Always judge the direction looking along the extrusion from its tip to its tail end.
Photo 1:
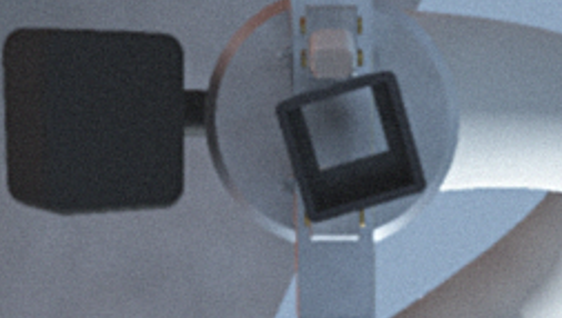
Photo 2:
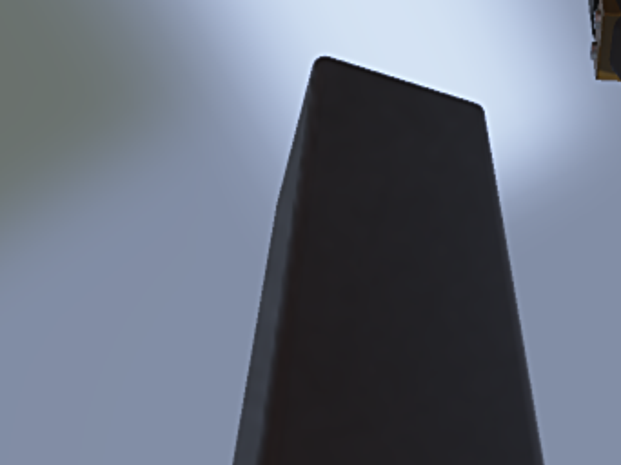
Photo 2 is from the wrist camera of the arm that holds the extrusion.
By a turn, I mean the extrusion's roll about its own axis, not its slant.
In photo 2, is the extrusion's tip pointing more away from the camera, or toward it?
Away

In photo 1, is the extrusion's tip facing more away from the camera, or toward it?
Toward

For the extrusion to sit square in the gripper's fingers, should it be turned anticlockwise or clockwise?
Clockwise
